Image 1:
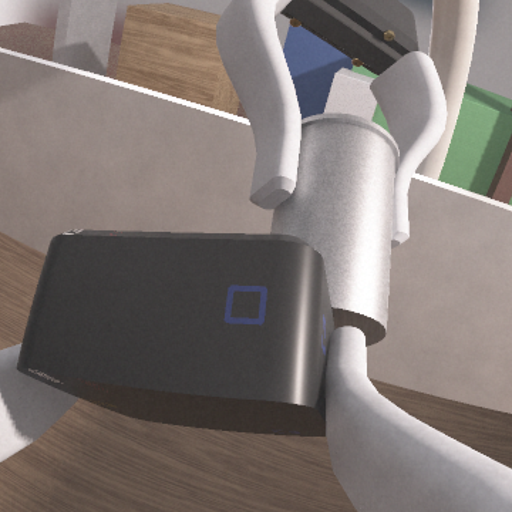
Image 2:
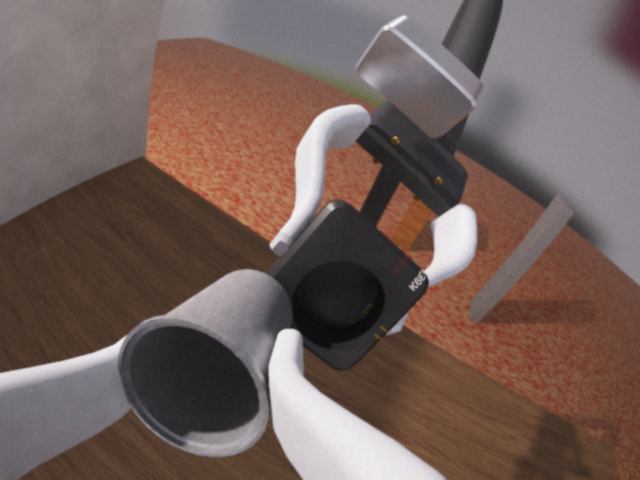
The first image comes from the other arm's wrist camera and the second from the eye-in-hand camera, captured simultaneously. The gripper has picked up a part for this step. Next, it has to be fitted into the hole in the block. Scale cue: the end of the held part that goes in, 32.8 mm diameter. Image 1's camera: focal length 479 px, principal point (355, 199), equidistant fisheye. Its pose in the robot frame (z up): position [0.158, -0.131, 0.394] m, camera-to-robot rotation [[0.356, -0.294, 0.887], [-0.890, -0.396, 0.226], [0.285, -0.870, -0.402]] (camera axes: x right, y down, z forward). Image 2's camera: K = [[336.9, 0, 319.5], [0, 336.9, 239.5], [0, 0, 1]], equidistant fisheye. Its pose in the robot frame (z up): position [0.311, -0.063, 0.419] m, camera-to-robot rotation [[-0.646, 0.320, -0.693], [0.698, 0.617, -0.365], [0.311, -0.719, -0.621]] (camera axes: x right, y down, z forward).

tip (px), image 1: (322, 330)
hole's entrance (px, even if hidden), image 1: (202, 297)
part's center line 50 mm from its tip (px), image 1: (337, 175)
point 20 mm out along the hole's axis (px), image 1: (216, 219)
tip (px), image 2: (250, 311)
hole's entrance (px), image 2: (339, 307)
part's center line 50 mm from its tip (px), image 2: (199, 378)
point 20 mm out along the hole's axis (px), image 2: (342, 328)
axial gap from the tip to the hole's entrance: 1.1 mm
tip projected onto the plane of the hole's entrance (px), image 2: (250, 310)
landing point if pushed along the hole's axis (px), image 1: (322, 334)
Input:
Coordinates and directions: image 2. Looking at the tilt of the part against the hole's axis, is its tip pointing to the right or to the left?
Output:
right
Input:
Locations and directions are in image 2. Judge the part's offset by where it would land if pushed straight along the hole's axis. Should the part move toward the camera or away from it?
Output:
toward
